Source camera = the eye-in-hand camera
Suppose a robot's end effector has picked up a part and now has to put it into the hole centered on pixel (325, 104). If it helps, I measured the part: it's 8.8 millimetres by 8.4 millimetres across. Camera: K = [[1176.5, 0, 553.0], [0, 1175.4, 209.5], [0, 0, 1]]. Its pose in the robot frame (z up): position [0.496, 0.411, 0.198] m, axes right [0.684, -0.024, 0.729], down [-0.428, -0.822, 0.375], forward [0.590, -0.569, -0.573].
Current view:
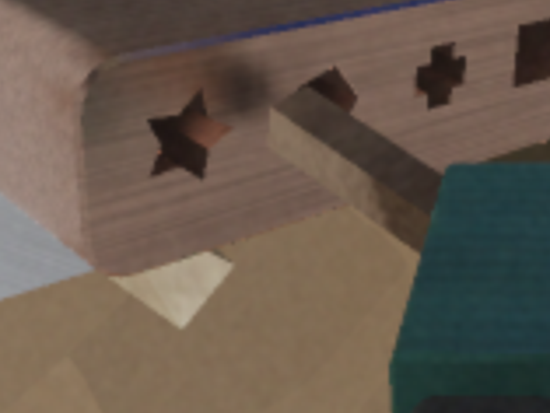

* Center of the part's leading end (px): (294,119)
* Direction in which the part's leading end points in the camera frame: [-0.74, -0.47, 0.49]
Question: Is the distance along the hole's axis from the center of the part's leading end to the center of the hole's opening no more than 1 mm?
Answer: No
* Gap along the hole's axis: 5.4 mm
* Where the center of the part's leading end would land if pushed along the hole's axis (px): (268,105)
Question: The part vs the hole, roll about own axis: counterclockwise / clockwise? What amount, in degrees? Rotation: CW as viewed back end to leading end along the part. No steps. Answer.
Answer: Counterclockwise, 1°
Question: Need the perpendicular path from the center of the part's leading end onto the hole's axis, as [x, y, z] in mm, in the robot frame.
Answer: [8.5, -3.6, 0.0]
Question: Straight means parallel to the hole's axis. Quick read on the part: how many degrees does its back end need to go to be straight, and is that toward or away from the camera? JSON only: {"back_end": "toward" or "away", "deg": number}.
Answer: {"back_end": "toward", "deg": 6}
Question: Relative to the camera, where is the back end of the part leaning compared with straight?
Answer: Away from the camera
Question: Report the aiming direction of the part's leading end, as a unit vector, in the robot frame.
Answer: [-0.01, 0.12, -0.99]
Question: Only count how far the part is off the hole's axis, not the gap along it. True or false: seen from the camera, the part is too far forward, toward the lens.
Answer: True
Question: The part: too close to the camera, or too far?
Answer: Too close
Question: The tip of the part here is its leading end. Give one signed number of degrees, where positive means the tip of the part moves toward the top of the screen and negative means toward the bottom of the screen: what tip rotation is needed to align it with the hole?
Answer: -4
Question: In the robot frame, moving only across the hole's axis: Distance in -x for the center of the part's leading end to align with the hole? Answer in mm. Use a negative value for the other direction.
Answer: -8.5
